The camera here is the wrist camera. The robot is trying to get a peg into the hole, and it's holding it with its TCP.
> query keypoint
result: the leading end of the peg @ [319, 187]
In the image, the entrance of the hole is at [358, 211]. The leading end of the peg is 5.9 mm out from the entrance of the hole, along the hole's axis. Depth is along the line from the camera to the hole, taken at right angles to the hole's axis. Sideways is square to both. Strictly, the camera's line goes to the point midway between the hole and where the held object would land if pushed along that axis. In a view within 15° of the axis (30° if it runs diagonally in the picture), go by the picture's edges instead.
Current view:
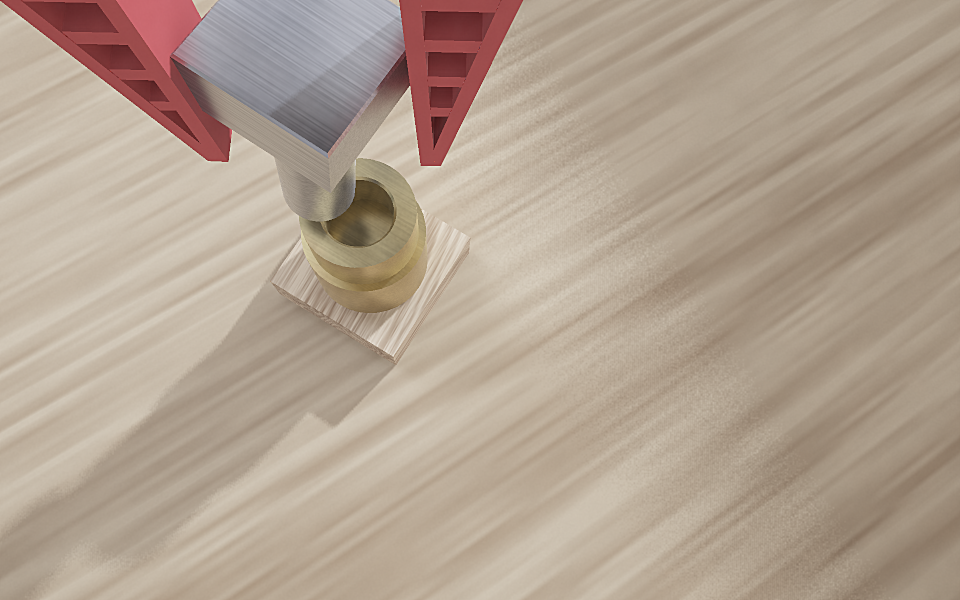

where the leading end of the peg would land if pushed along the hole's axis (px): [322, 197]
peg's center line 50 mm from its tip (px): [308, 85]
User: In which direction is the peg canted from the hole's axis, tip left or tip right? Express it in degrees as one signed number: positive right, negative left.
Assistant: -6
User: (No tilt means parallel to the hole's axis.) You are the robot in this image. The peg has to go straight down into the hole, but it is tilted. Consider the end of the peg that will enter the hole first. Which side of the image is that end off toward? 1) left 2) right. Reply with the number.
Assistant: 1
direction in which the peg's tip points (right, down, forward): [-0.17, 0.22, 0.96]
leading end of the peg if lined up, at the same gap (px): [355, 202]
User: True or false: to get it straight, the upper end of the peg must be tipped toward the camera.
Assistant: False
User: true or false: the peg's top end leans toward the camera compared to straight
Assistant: true
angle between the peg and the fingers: 9°
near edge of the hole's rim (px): [369, 243]
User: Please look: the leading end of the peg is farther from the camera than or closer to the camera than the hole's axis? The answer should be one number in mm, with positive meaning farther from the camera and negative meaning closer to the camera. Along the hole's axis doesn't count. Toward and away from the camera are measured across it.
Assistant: 6.7
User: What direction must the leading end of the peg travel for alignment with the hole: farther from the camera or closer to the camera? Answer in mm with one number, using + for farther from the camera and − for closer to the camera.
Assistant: -6.7
